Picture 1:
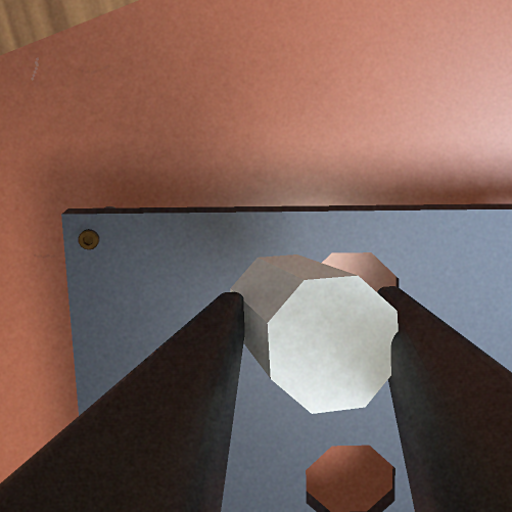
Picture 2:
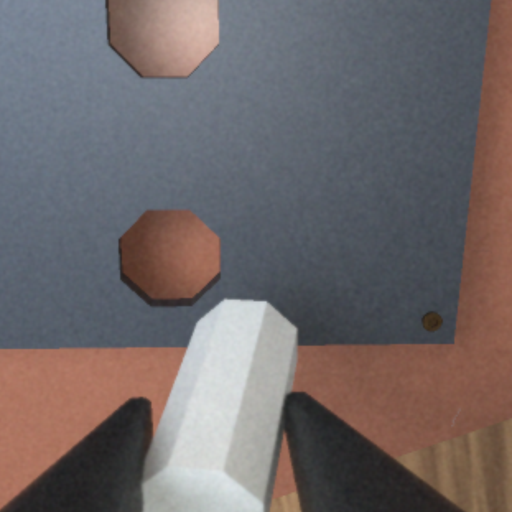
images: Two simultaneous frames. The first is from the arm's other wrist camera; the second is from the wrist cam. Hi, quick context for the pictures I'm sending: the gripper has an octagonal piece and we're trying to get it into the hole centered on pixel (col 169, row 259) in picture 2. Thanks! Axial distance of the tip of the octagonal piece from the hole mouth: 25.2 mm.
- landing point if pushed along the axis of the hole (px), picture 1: (282, 263)
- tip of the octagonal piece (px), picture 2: (247, 342)
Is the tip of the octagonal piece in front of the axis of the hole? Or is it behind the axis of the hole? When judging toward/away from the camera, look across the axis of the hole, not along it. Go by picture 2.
behind
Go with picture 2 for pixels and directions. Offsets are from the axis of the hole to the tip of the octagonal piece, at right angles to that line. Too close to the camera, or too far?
Too far.
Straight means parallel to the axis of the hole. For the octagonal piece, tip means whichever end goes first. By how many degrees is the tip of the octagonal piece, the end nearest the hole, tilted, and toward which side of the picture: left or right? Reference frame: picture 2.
12° to the right
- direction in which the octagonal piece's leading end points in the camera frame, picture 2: [0.17, -0.55, 0.82]
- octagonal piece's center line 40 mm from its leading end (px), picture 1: (331, 341)
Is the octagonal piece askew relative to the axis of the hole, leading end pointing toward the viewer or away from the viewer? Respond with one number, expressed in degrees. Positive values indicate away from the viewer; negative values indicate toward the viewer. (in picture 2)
-13
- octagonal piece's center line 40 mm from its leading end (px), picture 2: (202, 504)
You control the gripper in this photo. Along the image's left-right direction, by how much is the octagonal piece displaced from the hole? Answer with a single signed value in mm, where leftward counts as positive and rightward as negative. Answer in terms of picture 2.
-15.1 mm
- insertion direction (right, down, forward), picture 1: [-0.04, -0.24, 0.97]
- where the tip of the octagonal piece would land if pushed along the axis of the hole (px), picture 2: (241, 296)
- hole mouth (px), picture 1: (351, 298)
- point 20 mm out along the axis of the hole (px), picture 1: (357, 333)
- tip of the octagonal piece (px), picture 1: (280, 304)
